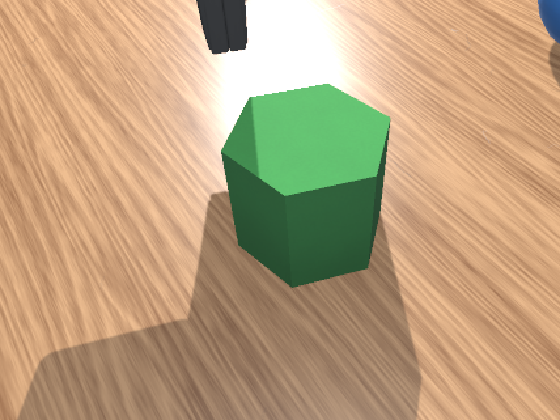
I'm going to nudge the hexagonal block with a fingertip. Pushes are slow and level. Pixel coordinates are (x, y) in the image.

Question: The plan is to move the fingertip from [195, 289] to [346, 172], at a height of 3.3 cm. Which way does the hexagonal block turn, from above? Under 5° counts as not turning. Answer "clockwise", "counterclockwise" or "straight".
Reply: counterclockwise
